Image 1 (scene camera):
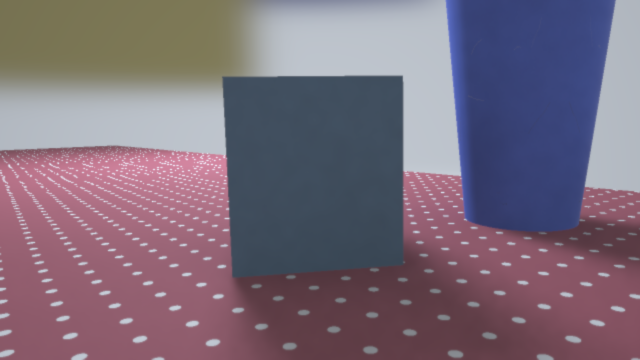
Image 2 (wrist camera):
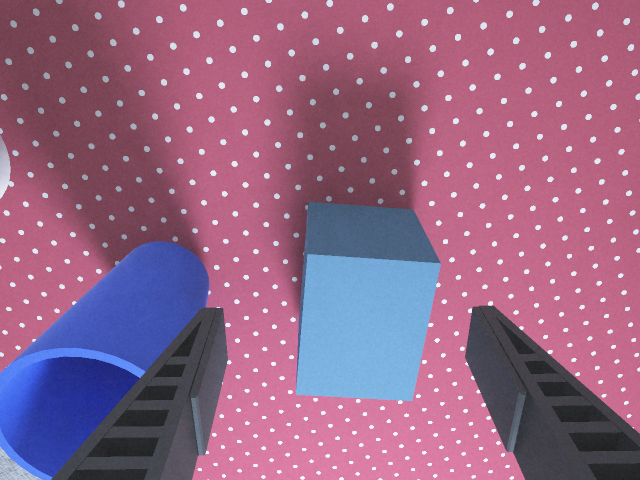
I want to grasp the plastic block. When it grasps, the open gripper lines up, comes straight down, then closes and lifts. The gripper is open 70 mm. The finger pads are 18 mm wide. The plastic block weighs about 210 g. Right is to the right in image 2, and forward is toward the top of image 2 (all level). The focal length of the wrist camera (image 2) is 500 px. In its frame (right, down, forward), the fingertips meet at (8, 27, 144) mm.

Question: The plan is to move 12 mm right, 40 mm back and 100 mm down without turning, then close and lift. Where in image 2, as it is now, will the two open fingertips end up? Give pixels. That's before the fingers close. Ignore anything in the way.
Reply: (286, 282) and (425, 281)

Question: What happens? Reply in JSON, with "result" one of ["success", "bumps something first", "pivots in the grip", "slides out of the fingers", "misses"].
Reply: {"result": "success"}

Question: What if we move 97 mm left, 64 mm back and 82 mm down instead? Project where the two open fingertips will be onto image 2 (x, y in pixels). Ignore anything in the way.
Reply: (62, 344) and (206, 343)

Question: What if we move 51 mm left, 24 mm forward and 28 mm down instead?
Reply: (72, 219) and (294, 218)

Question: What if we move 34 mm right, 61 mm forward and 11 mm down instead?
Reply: (345, 109) and (615, 109)

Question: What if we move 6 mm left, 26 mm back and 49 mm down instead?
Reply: (234, 316) and (410, 314)

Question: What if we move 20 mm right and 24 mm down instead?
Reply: (297, 290) and (507, 289)

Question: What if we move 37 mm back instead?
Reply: (235, 431) and (454, 429)

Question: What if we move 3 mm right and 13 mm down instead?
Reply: (242, 309) and (466, 308)
